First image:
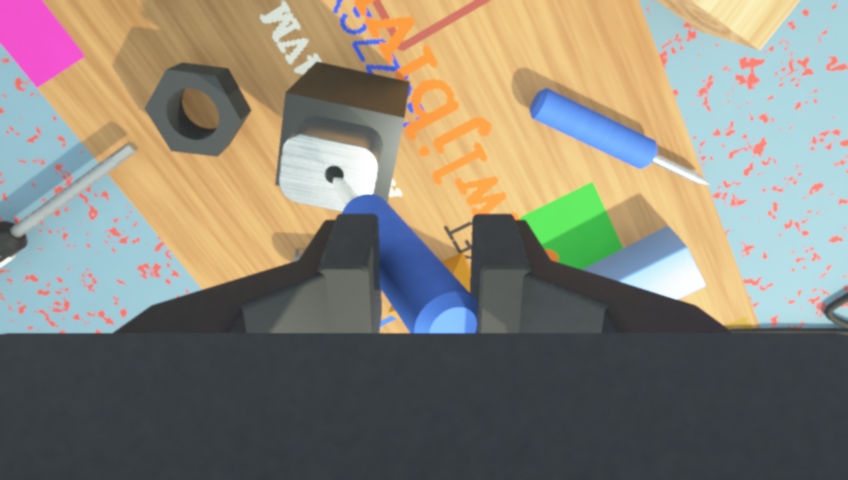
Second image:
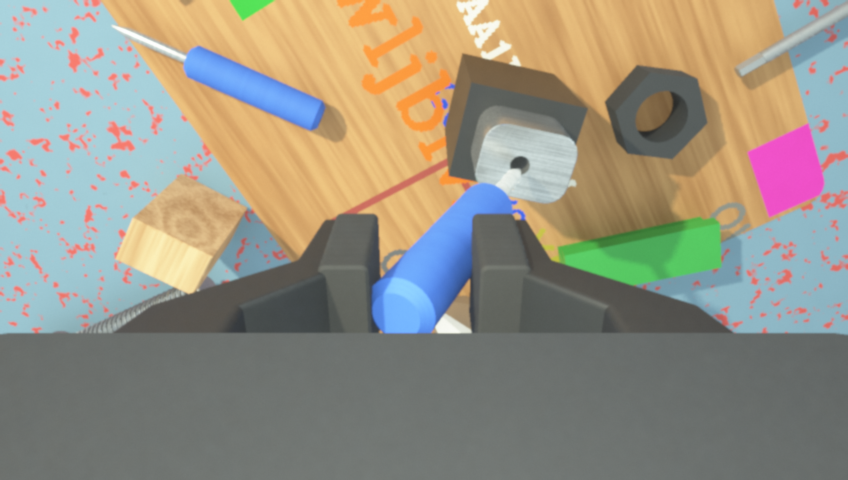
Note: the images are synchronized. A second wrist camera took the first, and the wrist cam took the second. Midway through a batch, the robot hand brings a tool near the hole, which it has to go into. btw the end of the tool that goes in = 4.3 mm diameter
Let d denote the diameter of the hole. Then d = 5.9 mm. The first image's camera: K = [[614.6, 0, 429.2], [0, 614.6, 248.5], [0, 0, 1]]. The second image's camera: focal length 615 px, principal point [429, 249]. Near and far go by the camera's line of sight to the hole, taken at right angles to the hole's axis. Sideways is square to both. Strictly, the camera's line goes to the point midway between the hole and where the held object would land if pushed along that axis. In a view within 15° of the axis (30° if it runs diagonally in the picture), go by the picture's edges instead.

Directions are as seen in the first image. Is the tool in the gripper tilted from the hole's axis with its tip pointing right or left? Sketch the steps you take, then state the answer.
Tip at [334, 178]
50 mm back along its center line: [389, 248]
If it were straight, that would be at [302, 255]
The difference has a component of 77.5 px right
At about 4.57 px/mm, that's 77.5 / 4.57 = 17.0 mm
Its back end leans asin(17.0 / 50) = 20° that way, so its tip points left
Final answer: left
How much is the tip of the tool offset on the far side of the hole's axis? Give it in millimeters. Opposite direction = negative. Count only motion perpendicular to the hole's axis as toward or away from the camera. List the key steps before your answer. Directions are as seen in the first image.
The first image: tip at [334, 178], hole at [334, 174]
The second image: tip at [519, 169], hole at [519, 165]
Let g be the gap along the axis, d the offset away from the first image's camera, and s the offset to the right in the first image
s ≈ 0.5 mm
In the first image it looks 0.9 mm out along the axis: 0.36 g + 0.93 d = 0.9
In the second image it looks 1.0 mm out along the axis: 0.34 g - 0.61 d - 0.71 s = 1.0
Solving: g = 3.4 mm, d = -0.3 mm
Final answer: -0.3
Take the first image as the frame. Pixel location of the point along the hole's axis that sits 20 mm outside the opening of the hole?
[323, 199]
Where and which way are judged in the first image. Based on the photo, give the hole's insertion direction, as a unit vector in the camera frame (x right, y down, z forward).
[0.00, -0.44, 0.90]
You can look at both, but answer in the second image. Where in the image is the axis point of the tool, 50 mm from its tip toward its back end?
[462, 237]
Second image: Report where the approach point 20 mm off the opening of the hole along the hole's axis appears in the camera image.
[529, 189]
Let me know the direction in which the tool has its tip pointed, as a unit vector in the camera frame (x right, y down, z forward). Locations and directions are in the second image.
[0.37, -0.41, 0.83]
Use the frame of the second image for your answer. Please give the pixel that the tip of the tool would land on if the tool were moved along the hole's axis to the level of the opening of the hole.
[518, 165]
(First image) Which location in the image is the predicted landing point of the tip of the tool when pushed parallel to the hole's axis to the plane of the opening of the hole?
[336, 174]
